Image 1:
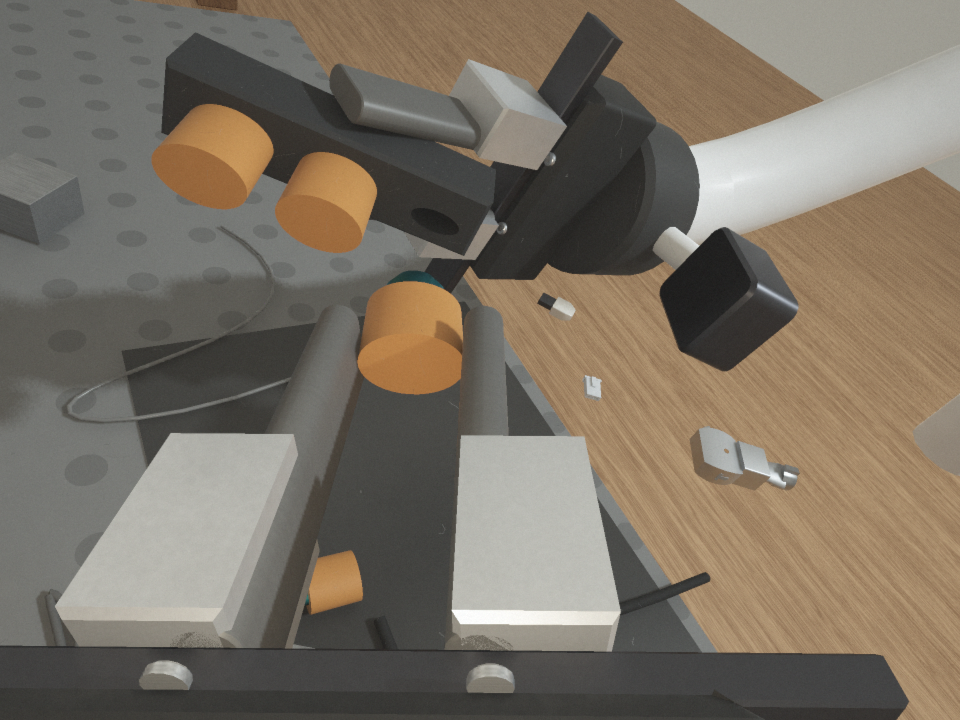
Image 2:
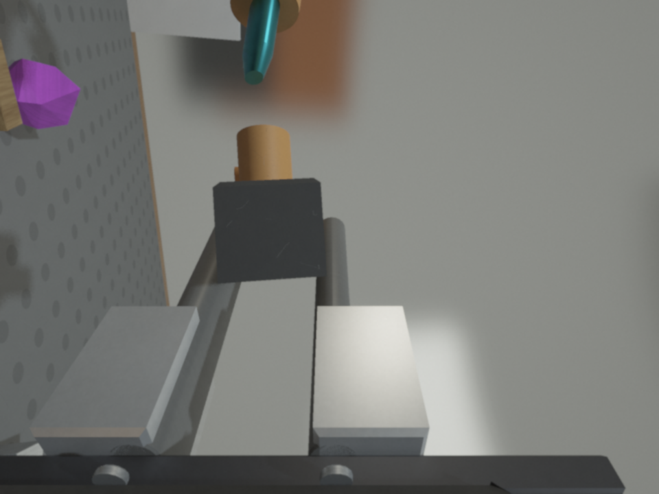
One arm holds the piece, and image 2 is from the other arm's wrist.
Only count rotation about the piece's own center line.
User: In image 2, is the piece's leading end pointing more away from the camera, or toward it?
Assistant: Toward
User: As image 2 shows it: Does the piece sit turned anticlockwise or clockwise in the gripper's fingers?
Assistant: Anticlockwise
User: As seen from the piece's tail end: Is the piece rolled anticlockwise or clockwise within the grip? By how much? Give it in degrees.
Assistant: Clockwise, 8°
